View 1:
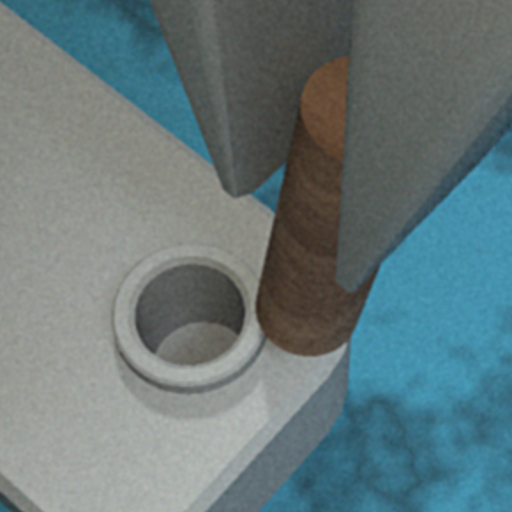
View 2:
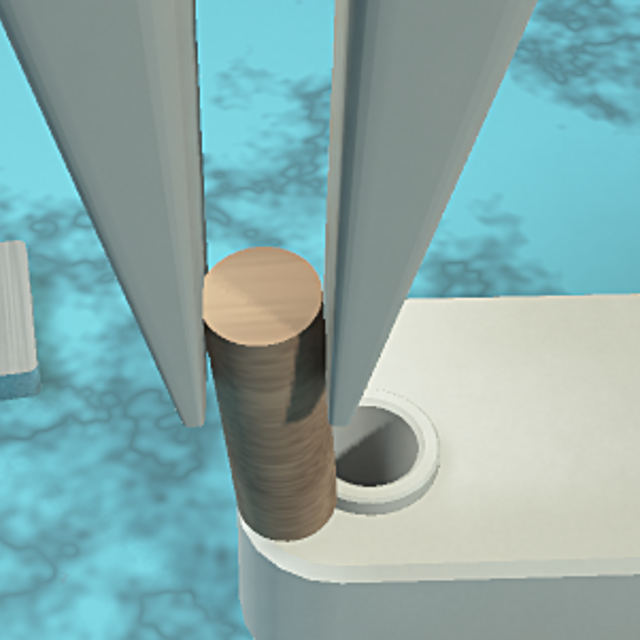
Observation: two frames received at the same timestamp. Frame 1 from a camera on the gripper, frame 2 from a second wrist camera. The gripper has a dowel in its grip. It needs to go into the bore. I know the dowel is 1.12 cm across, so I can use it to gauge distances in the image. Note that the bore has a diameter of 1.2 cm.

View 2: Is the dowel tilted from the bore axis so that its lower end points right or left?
right
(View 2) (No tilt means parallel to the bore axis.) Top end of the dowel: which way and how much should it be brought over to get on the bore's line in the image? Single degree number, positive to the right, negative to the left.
3.7°
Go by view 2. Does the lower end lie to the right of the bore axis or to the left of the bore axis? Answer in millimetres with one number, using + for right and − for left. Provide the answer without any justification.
-8.8
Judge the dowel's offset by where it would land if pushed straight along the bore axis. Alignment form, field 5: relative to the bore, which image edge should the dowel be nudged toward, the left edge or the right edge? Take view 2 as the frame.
Right edge
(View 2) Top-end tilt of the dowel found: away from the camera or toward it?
The top end is tilted 7.7° toward the camera.
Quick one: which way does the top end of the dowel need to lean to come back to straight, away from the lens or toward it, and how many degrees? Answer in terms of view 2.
Away from the lens, 7.7°
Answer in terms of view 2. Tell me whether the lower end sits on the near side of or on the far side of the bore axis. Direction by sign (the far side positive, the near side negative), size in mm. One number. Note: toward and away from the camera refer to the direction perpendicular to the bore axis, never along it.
-9.1
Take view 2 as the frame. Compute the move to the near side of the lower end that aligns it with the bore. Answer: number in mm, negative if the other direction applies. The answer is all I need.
-9.1
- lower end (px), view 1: (306, 308)
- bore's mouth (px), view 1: (189, 311)
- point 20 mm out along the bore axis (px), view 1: (170, 226)
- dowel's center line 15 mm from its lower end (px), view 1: (328, 241)
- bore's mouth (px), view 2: (367, 441)
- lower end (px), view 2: (287, 496)
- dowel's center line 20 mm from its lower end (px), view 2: (274, 397)
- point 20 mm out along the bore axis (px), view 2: (376, 322)
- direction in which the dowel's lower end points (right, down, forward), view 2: [0.07, 0.62, 0.79]
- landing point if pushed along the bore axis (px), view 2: (286, 501)
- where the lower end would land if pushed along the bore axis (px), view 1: (307, 312)
